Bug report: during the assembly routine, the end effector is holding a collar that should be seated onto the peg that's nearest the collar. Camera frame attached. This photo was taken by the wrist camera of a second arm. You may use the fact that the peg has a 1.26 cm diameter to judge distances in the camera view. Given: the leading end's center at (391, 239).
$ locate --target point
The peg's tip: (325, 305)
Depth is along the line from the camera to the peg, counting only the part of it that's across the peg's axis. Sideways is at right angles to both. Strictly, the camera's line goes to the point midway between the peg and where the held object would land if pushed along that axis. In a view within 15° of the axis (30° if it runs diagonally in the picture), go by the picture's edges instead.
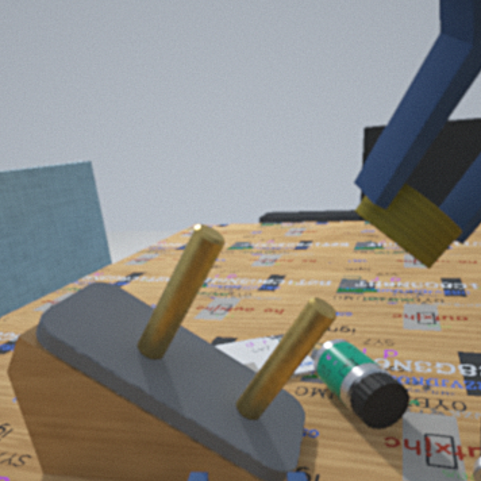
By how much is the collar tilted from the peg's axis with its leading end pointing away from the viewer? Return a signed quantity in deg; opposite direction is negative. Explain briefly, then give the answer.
If it were straight, the collar would be seen about 83° from end-on
It's seen about 90° from end-on
Its back end leans 90 - 83 = 7° away from the viewer, so its leading end points toward the viewer
So: -7
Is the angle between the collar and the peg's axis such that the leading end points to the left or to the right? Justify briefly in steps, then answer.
Leading end at (391, 239)
10 mm back along its center line: (411, 215)
If it were straight, that would be at (410, 215)
The difference has a component of 1.2 px to the right
At about 2.89 px/mm, that's 1.2 / 2.89 = 0.4 mm
Its back end leans asin(0.4 / 10) = 2° that way, so its leading end points to the left
So: left
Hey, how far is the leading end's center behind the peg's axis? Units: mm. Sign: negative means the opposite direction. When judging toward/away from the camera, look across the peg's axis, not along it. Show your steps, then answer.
Leading end at (391, 239), peg at (325, 305)
Gap along the axis ≈ 31.0 mm
Pushed straight on, it lands at (339, 307)
Its miss has a component of 6.7 px away from the viewer
Scale that way ≈ 0.79 px/mm
Offset = 6.7 / 0.79 = 8.5 mm
So: 8.5
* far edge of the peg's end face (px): (327, 302)
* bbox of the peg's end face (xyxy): [314, 297, 336, 314]
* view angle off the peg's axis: 72 degrees
